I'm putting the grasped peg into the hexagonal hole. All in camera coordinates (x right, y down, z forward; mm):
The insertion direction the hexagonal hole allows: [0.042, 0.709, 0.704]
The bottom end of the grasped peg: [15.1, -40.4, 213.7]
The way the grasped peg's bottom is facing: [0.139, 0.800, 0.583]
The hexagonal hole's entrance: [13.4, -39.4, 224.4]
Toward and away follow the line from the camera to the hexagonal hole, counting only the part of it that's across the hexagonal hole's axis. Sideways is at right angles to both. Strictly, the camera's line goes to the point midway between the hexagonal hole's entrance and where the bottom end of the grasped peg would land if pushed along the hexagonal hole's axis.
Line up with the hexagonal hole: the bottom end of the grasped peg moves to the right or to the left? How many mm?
left, 2.4 mm
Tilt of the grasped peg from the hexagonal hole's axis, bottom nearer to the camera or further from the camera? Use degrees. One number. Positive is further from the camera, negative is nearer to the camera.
-8.4
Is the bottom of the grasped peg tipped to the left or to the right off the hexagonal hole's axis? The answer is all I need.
right
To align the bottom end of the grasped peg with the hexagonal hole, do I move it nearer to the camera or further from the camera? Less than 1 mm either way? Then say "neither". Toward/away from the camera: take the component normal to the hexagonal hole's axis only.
further
